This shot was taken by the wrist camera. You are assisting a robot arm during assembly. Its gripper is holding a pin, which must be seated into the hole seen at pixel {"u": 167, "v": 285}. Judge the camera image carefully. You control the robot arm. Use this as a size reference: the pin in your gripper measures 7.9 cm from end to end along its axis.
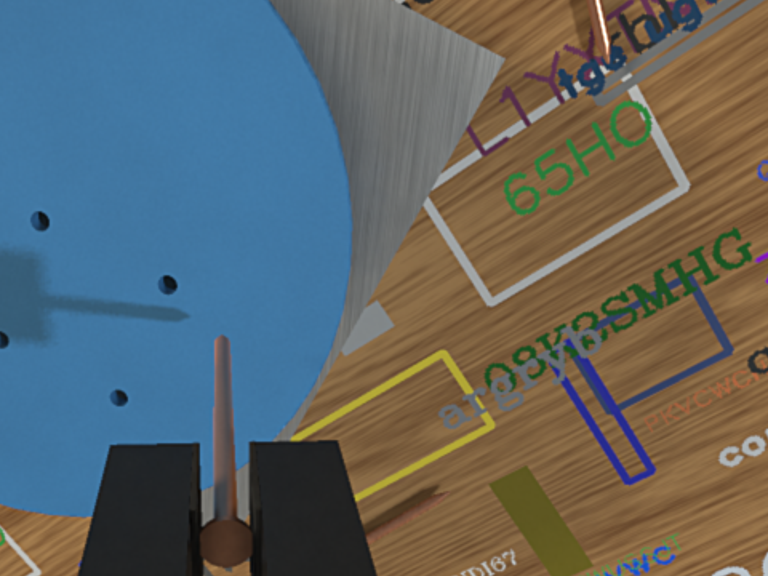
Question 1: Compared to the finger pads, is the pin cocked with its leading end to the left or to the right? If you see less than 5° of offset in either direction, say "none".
none
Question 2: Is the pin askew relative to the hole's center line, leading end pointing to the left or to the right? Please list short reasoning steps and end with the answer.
Leading end at [222, 335]
50 mm back along its center line: [224, 442]
If it were straight, that would be at [165, 437]
The difference has a component of 57.9 px to the right
At about 6.12 px/mm, that's 57.9 / 6.12 = 9.5 mm
Its rear end leans asin(9.5 / 50) = 11° that way, so its leading end points to the left
=> Left
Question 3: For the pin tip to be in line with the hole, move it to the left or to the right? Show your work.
Leading end at [222, 335], hole at [167, 285]
Gap along the axis ≈ 10.2 mm
Pushed straight in, it lands at [230, 320]
Its miss has a component of 62.2 px to the right
Scale that way ≈ 4.36 px/mm
Offset = 62.2 / 4.36 = 14.3 mm
=> Left
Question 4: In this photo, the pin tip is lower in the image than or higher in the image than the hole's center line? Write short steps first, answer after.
Leading end at [222, 335], hole at [167, 285]
Gap along the axis ≈ 10.2 mm
Pushed straight in, it lands at [230, 320]
Its miss has a component of 32.2 px toward the bottom of the picture
Scale that way ≈ 4.3 px/mm
Offset = 32.2 / 4.3 = 7.5 mm
=> Lower
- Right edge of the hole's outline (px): [177, 285]
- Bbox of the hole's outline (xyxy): [157, 275, 177, 294]
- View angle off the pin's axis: 20°
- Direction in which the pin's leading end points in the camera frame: [-0.02, -0.44, 0.90]
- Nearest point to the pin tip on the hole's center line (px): [156, 298]
